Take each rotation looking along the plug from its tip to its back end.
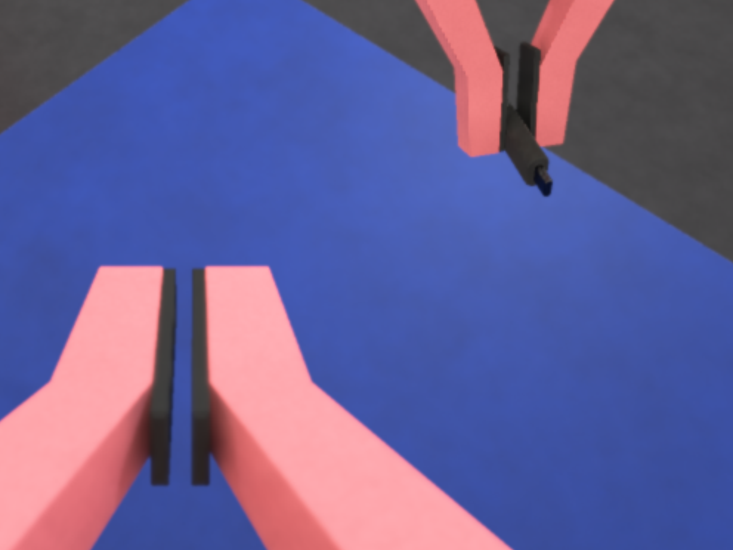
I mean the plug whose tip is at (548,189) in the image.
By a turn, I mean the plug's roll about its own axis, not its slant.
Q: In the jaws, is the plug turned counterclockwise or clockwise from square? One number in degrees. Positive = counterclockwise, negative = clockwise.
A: +9.8

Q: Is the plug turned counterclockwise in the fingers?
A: yes
